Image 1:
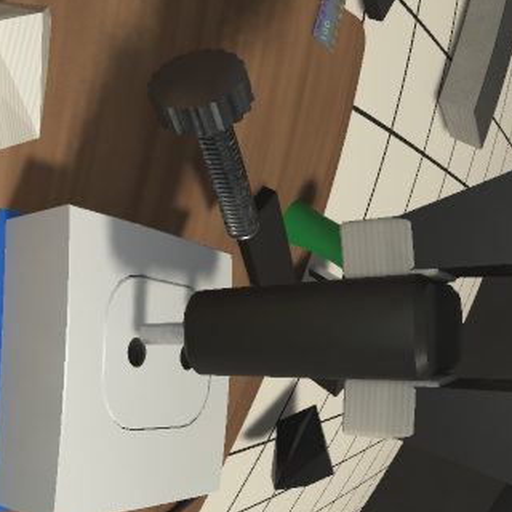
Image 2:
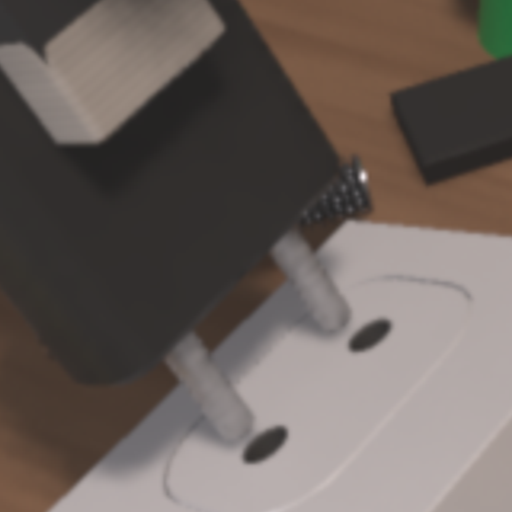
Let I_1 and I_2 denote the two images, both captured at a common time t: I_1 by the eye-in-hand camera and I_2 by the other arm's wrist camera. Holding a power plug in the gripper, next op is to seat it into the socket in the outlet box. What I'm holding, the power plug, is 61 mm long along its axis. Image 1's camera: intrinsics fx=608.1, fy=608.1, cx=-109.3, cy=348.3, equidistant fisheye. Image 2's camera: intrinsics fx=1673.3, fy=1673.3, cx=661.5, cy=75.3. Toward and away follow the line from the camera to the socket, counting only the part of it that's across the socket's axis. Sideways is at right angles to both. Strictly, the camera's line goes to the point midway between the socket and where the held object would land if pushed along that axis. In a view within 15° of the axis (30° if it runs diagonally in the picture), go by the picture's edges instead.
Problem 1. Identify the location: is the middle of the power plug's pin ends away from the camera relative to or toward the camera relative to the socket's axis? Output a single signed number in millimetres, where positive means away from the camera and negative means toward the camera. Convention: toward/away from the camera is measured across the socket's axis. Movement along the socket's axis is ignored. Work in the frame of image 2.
4.2
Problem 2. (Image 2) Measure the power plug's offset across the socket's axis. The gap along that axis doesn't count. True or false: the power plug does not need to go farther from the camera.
True
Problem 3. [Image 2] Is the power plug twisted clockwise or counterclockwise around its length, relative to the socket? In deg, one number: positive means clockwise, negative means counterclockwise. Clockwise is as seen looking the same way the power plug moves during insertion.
-5
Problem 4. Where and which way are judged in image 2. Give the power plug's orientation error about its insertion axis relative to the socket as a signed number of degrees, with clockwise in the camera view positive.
-5°
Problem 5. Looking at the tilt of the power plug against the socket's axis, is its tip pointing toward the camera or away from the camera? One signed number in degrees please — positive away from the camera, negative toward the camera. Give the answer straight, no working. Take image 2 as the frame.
-1
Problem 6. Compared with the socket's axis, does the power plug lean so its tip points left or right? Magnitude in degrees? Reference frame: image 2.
0°
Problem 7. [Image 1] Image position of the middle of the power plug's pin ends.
[170, 333]
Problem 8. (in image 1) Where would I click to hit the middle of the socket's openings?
[163, 354]
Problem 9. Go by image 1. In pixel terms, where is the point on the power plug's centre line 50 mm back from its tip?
[391, 328]
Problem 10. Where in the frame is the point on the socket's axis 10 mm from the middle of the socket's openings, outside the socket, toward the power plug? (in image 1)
[201, 355]
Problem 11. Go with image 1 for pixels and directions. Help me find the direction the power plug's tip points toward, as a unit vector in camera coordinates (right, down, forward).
[-0.46, 0.00, 0.89]
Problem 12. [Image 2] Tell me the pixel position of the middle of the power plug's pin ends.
[291, 374]
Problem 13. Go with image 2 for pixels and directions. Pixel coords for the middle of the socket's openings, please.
[319, 388]
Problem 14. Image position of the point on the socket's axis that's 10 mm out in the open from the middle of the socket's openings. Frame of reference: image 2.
[277, 328]
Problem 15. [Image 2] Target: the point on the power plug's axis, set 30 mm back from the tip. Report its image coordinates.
[158, 186]
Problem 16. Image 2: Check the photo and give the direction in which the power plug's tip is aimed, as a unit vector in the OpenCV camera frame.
[0.42, 0.80, 0.42]
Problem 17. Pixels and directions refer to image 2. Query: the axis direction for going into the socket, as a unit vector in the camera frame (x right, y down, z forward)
[0.41, 0.80, 0.43]
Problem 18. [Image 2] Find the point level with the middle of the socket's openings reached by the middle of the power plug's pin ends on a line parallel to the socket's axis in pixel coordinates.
[298, 383]
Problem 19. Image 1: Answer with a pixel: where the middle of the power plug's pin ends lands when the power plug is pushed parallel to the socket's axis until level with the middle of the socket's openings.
[164, 333]
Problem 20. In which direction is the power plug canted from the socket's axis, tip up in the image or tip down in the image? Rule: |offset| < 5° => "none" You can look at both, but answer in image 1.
none
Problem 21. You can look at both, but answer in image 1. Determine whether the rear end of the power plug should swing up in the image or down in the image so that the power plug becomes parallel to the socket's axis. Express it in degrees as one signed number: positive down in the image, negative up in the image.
1
